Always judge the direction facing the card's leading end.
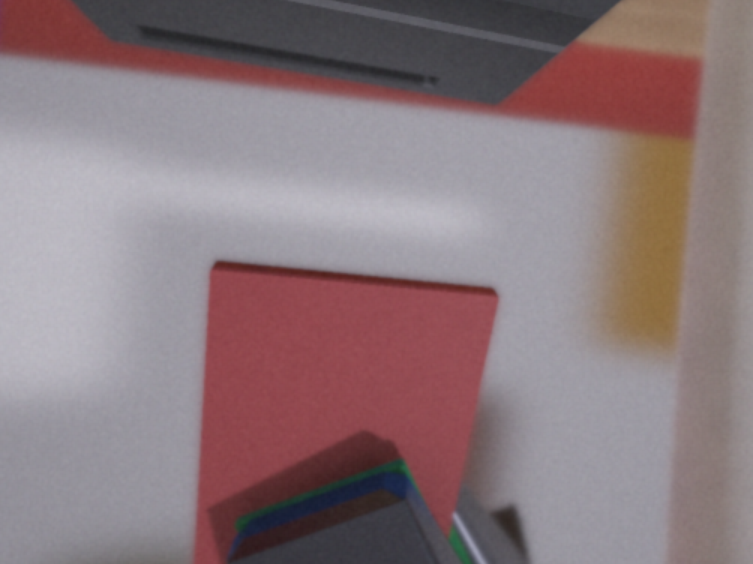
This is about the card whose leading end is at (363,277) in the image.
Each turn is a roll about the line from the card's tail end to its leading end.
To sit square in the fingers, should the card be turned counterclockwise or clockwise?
Clockwise
